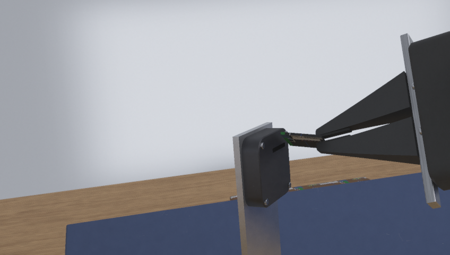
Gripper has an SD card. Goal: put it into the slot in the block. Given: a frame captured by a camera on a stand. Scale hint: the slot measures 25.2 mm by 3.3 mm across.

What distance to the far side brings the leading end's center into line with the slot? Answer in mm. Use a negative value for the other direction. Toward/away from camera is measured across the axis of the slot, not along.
-6.2

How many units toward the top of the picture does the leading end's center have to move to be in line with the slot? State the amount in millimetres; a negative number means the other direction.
-6.6

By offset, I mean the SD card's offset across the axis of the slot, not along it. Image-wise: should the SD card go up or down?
Down

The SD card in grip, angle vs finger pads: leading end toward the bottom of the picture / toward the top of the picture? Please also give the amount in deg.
up, 15°

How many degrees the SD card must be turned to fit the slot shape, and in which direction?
32° counterclockwise

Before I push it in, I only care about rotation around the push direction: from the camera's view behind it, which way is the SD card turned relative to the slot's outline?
Clockwise

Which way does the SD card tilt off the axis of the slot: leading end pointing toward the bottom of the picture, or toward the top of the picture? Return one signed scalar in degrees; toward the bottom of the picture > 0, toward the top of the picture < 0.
-4

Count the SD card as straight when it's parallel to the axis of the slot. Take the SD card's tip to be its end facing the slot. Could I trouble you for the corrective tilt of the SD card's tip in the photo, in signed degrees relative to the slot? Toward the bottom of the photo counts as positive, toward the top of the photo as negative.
+4°
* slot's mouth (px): [278, 147]
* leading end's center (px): [285, 138]
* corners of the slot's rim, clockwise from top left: [272, 148], [284, 142], [285, 146], [272, 153]
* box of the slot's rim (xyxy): [272, 142, 285, 153]
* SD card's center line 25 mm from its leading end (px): [316, 141]
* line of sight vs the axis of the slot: 68°
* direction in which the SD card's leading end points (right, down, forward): [-0.89, -0.07, 0.45]
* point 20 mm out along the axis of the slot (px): [303, 147]
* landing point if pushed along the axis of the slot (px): [282, 138]
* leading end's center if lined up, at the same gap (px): [282, 147]
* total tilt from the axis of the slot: 4°
